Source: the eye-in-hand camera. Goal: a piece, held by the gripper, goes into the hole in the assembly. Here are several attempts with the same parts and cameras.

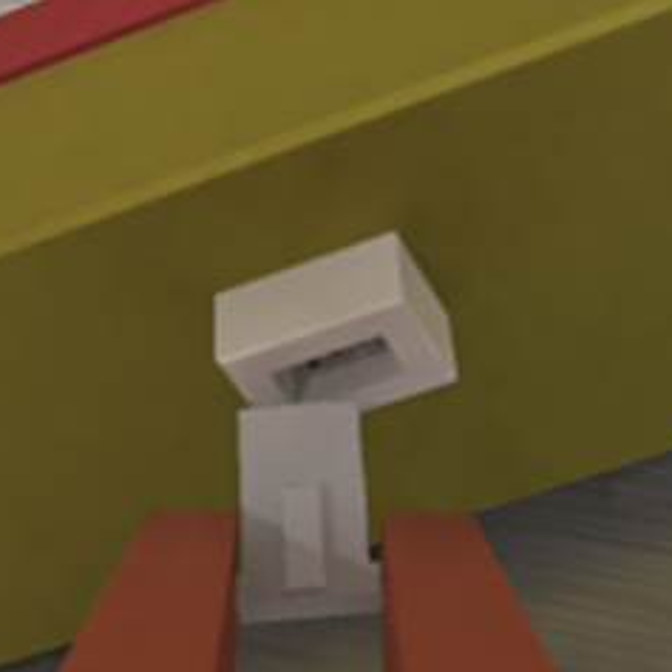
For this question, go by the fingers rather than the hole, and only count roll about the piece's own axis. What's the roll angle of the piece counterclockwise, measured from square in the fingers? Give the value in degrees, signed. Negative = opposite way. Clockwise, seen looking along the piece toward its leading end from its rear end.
4.7

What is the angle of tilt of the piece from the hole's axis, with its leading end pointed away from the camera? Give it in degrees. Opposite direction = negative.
-16.8

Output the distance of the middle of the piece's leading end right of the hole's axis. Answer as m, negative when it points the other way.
-0.0032

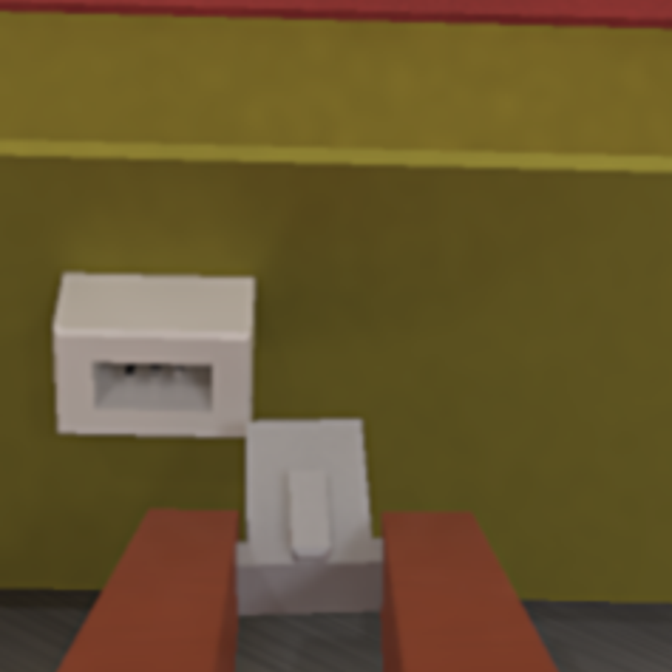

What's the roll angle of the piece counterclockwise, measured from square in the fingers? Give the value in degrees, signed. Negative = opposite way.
-0.4

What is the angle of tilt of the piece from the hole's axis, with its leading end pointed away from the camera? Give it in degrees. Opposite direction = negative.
0.8

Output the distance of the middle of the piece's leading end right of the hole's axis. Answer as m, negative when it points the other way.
0.0122

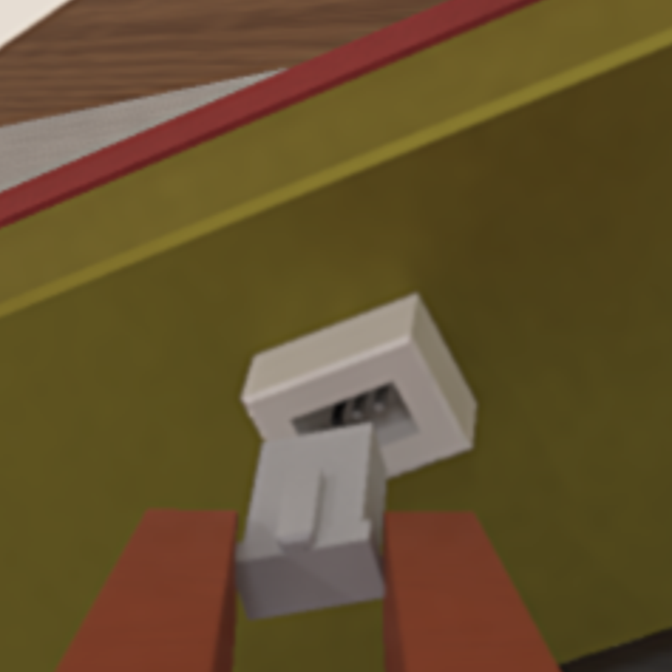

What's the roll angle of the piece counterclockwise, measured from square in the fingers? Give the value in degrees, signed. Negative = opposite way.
16.5

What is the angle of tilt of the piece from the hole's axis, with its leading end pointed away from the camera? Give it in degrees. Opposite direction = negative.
-1.1

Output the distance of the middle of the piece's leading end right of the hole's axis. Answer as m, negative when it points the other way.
-0.0019

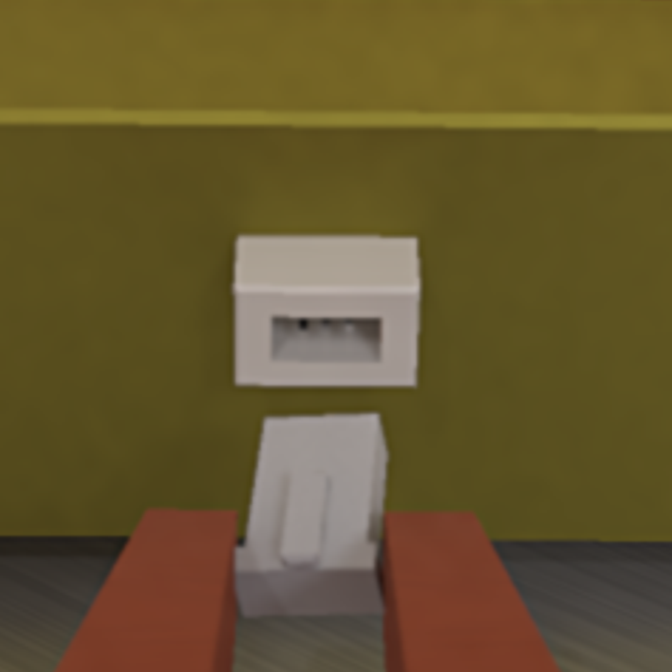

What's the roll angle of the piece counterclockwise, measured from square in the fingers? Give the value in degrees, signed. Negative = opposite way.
10.5

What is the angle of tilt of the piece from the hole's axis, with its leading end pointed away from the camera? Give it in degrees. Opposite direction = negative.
-3.9

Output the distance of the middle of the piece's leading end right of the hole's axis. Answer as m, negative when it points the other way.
0.0000

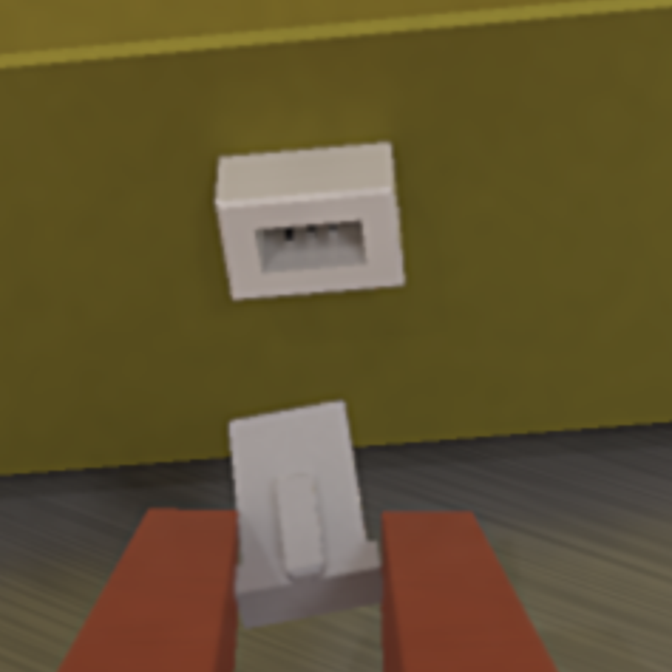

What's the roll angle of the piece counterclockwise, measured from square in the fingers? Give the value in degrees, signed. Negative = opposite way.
7.1

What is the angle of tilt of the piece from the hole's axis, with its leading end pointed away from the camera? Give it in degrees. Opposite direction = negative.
-11.0

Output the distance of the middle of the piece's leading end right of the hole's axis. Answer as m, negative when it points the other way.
-0.0015

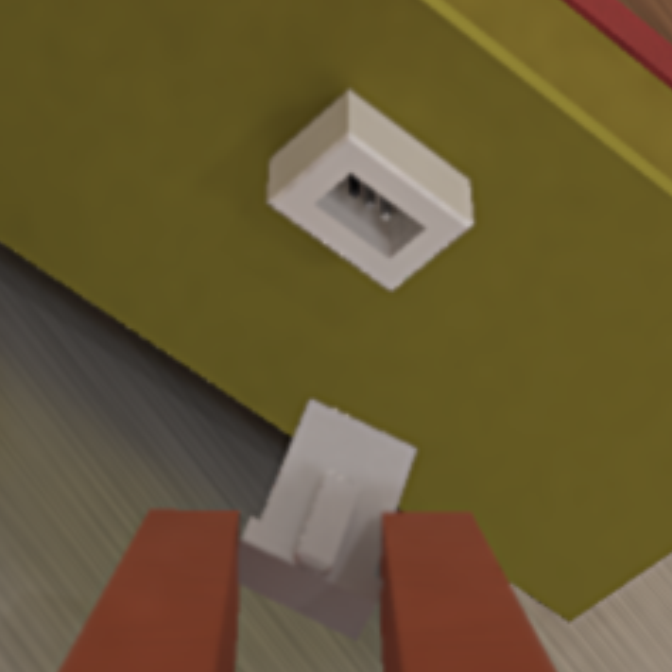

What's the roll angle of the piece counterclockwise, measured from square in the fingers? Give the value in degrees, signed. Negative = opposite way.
-15.5

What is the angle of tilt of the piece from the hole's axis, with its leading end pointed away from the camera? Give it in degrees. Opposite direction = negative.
-2.6

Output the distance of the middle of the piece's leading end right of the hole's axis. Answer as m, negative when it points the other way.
-0.0012

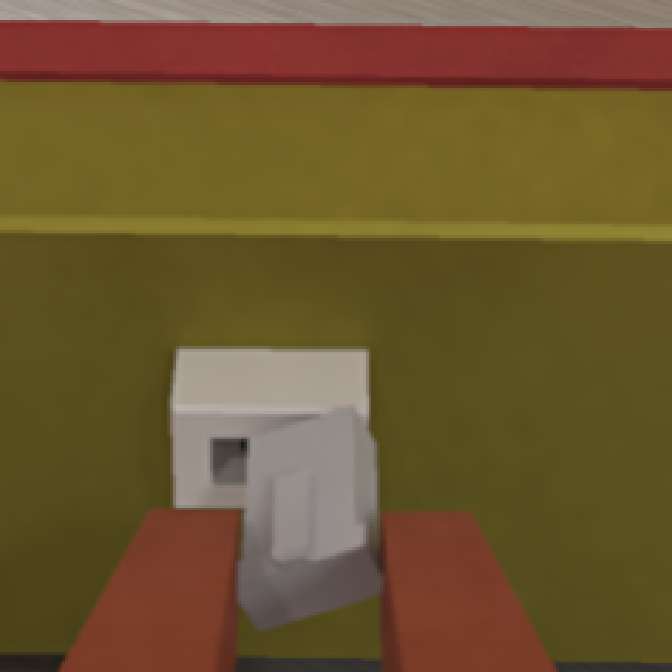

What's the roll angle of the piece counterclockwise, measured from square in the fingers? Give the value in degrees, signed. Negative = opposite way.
24.2

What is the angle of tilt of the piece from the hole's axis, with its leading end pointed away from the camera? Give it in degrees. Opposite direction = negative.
-0.1

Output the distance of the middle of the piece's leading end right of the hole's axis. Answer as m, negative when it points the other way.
0.0033

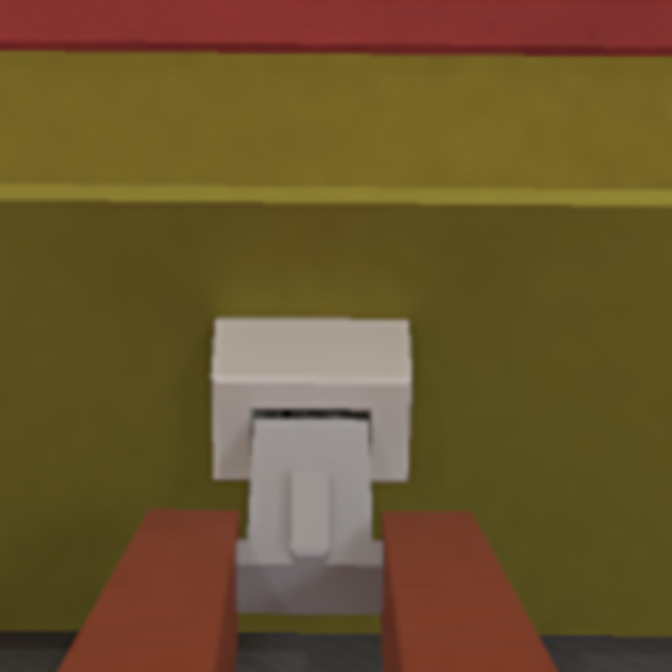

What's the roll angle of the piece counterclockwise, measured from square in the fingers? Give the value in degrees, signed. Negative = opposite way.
0.0

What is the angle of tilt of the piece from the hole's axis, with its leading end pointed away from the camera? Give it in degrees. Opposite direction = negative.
0.0

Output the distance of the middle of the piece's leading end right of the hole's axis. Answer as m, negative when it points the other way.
0.0000
